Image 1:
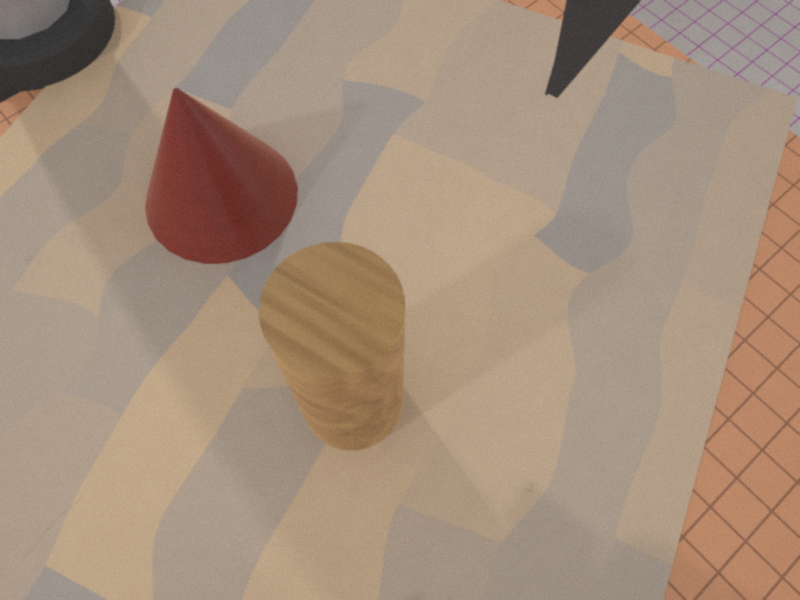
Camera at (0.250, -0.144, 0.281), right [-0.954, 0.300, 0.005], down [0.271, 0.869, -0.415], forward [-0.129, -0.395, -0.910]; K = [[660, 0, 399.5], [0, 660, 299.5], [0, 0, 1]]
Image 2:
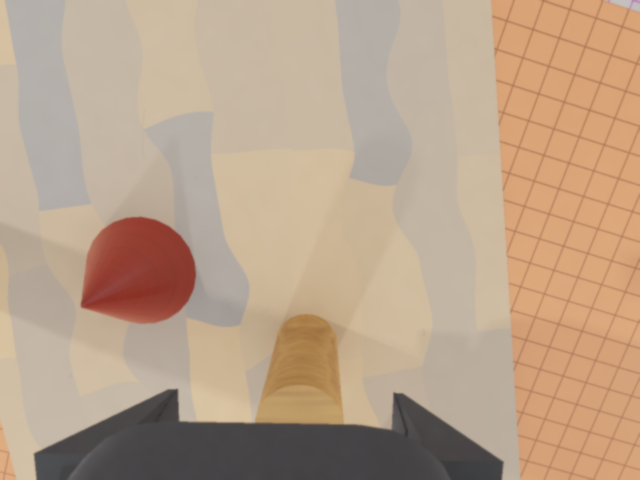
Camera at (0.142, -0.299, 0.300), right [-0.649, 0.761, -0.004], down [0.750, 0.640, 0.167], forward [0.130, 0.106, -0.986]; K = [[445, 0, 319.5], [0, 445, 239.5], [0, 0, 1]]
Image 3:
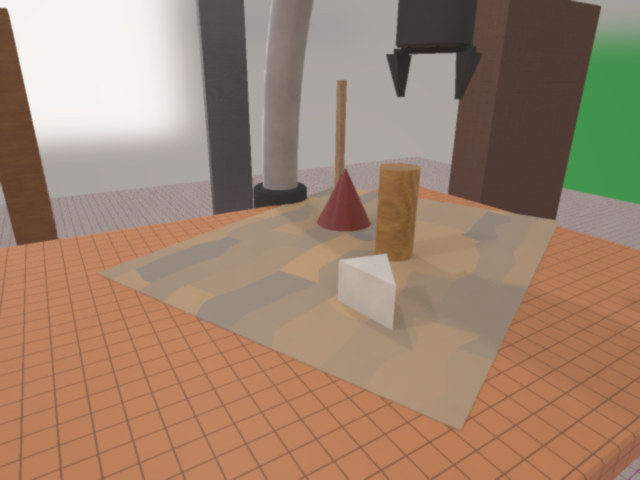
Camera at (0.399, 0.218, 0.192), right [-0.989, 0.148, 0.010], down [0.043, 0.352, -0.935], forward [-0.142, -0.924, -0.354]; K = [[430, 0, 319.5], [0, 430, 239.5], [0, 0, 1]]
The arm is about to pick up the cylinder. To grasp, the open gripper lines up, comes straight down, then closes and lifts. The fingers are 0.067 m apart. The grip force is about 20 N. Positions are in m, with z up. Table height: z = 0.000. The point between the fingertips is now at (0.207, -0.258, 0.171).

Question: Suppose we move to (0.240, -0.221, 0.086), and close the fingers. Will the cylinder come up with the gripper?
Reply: Yes
